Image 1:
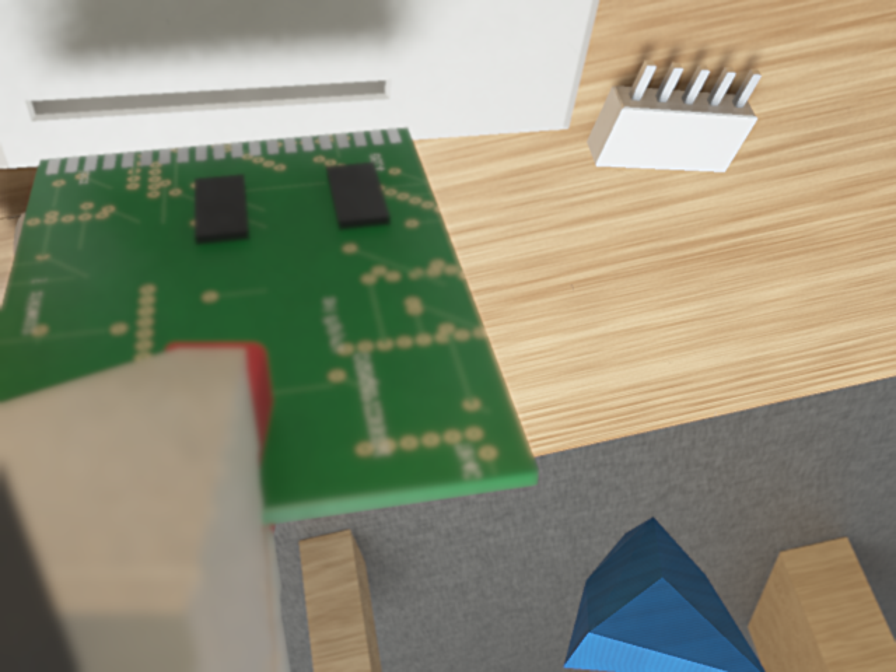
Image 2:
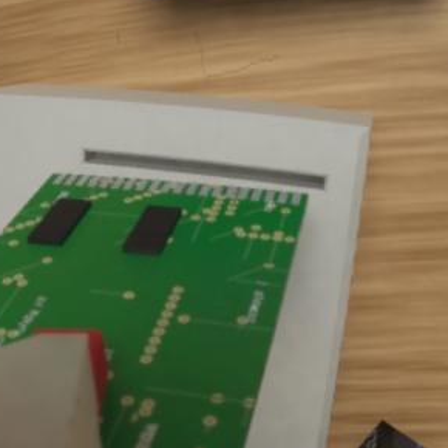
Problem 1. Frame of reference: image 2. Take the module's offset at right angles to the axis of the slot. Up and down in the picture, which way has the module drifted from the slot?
Down
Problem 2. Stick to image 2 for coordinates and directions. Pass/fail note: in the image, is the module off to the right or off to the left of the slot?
Off to the left
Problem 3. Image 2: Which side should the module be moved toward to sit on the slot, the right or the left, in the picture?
right
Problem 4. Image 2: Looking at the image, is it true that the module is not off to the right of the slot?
Yes
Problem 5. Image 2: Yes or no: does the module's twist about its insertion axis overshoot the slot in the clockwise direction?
No
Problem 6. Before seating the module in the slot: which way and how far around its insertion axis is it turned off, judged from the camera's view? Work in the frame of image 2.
counterclockwise 1.7°
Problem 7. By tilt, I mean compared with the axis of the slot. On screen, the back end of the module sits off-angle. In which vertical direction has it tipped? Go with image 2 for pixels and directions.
Down
